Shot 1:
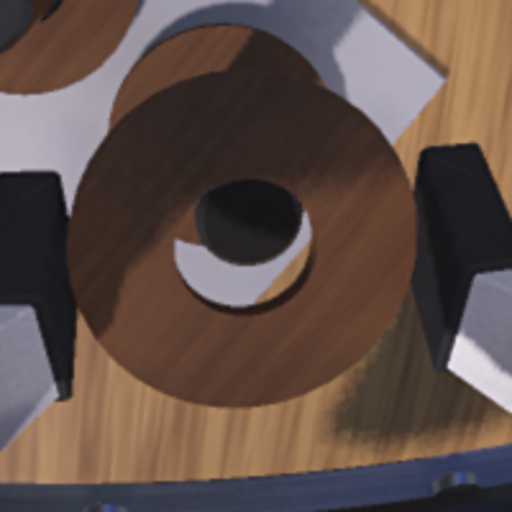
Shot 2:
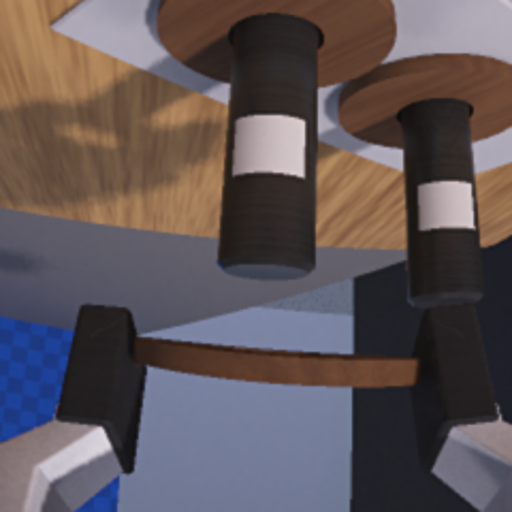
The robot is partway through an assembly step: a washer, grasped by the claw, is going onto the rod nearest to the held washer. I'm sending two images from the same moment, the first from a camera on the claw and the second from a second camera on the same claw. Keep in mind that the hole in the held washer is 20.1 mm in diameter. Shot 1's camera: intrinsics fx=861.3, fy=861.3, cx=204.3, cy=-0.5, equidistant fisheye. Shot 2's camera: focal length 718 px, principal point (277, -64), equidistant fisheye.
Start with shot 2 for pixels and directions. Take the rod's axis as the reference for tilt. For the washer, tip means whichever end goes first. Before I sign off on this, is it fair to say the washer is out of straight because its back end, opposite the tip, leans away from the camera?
Yes

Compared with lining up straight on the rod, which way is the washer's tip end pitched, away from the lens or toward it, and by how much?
Toward the lens, 6°

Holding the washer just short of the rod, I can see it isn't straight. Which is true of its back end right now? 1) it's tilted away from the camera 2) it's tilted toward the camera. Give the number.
1

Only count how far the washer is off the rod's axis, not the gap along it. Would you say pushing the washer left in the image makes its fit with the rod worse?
No

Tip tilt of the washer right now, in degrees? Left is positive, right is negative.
-2°

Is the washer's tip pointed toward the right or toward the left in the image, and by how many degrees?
Toward the right, 2°

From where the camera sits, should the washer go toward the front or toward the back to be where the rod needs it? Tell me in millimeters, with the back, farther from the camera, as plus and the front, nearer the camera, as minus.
-2 mm

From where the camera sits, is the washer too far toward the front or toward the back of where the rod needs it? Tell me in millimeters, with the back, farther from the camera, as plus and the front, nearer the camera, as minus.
+2 mm

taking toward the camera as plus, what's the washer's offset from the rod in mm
-2 mm
